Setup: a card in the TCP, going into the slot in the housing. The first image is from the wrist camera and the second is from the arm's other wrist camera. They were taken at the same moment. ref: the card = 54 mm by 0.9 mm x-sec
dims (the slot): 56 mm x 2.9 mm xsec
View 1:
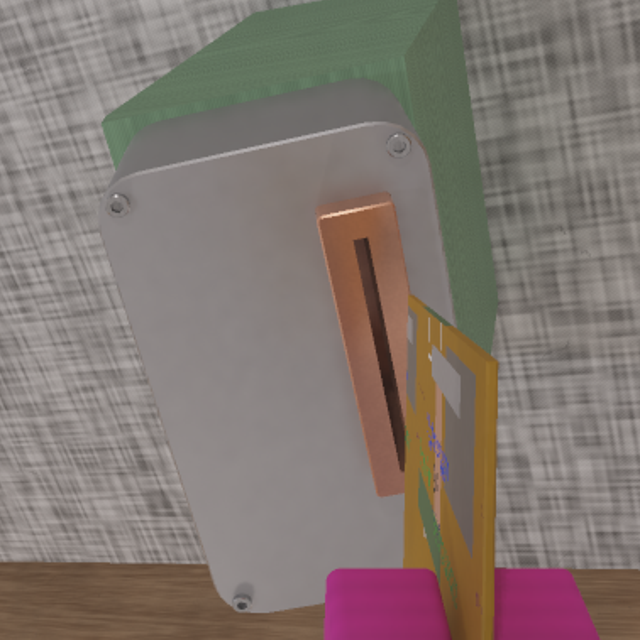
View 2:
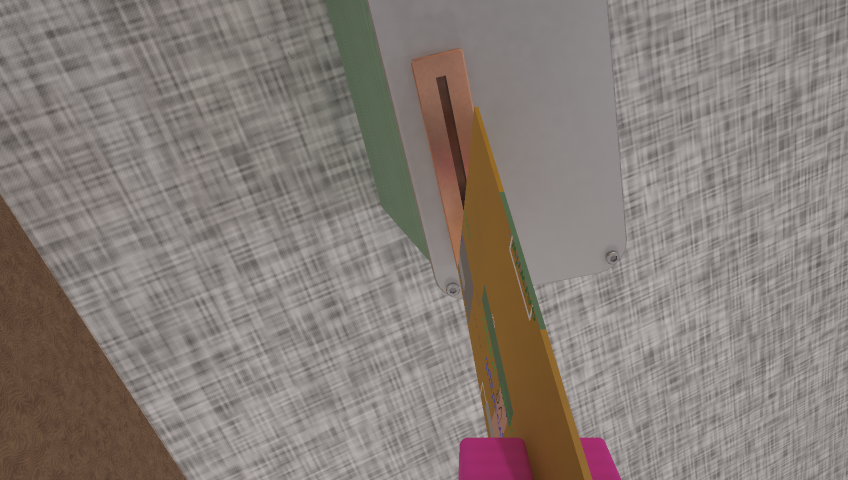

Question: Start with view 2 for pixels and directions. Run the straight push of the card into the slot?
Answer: Not yet. Swing the card's back end 23.9° nearer to the camera, pivoting on its tip. Turn it 12.7° anticlockwise, as seen from its back end. Then slide it straight in.
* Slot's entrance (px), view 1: (385, 361)
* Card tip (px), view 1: (407, 450)
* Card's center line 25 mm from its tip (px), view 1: (419, 491)
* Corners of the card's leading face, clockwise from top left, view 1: (407, 302), (413, 302), (407, 599), (402, 598)
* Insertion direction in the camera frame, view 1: [0.00, -0.39, 0.92]
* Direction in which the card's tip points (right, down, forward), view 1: [0.09, 0.01, 1.00]
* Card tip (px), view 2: (466, 199)
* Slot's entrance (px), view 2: (459, 169)
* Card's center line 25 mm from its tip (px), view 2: (483, 275)
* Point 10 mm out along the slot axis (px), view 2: (462, 178)
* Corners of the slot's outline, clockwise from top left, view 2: (435, 77), (445, 75), (480, 250), (472, 252)
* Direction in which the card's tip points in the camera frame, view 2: [-0.09, -0.72, 0.69]
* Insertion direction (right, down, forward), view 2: [0.00, -0.39, 0.92]
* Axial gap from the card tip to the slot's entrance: 29.4 mm
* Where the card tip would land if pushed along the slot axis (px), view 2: (459, 169)
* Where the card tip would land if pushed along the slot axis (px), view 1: (386, 362)
